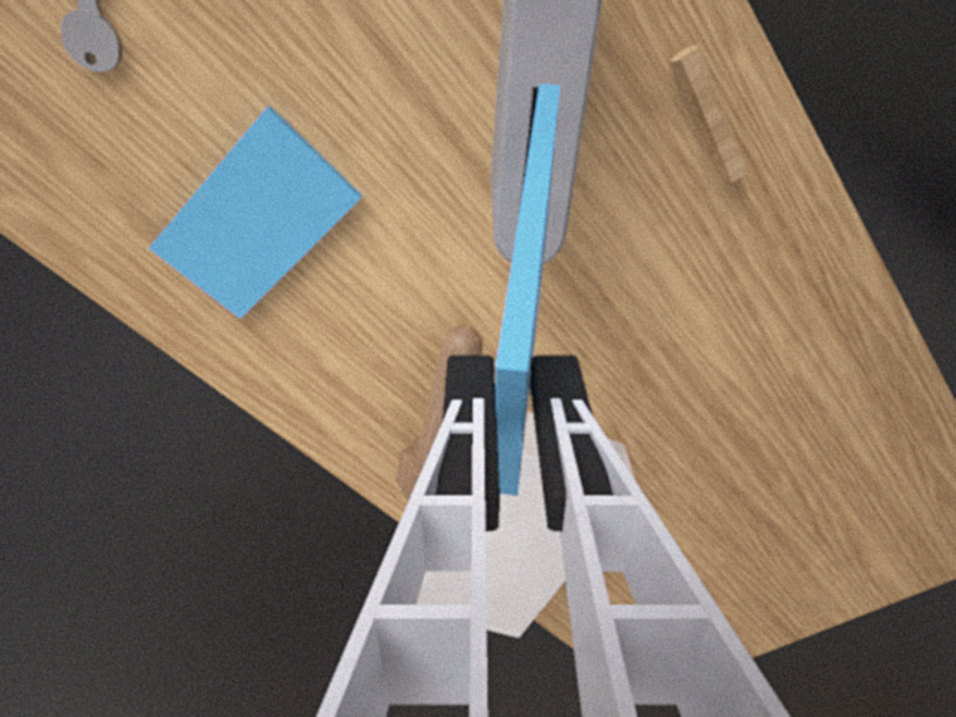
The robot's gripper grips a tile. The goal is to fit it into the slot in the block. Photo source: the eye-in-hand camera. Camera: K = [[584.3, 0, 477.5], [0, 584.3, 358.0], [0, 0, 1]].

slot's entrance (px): [533, 173]
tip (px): [543, 168]
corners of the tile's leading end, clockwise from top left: [539, 83], [560, 84], [546, 236], [530, 235]
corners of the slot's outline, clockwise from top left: [533, 88], [552, 89], [533, 246], [517, 245]
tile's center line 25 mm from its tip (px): [535, 235]
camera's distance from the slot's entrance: 17.6 cm
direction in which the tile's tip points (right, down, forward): [0.14, -0.80, 0.59]
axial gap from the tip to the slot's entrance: 19.2 mm
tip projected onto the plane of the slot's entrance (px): [537, 149]
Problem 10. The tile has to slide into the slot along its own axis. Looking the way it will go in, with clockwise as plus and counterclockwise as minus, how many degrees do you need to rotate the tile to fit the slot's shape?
+4°
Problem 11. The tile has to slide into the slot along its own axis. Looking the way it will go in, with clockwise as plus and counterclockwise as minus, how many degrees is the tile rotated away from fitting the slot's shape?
-4°
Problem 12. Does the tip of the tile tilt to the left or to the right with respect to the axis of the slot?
right
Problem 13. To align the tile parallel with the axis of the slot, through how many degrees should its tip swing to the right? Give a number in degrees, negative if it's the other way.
-14
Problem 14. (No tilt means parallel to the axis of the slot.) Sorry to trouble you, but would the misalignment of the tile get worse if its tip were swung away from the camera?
No
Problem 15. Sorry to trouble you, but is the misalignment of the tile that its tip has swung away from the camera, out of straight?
No
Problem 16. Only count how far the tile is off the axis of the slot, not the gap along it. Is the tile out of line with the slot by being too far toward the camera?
Yes
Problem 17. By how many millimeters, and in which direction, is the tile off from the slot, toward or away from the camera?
5.9 mm toward the camera
